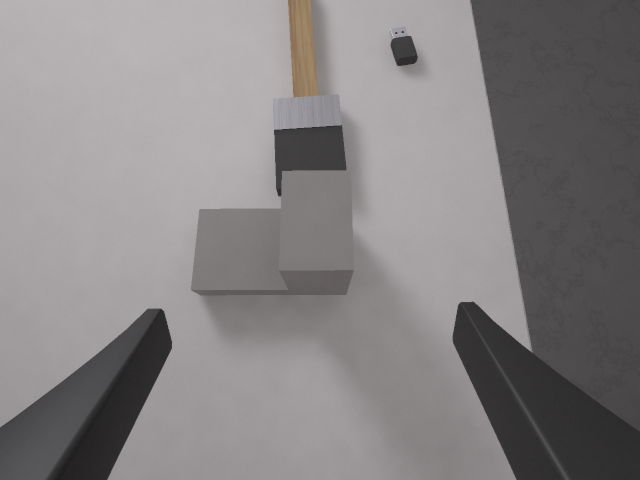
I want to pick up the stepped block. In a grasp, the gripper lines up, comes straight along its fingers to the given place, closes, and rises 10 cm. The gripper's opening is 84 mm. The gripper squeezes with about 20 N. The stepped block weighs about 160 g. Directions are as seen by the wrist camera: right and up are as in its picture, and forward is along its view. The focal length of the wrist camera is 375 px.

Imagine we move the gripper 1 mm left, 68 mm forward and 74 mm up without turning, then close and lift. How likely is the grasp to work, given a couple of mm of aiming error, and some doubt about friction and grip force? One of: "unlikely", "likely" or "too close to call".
unlikely

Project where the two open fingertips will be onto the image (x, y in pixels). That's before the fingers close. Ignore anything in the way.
(224, 137) and (401, 133)

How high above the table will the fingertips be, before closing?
83 mm
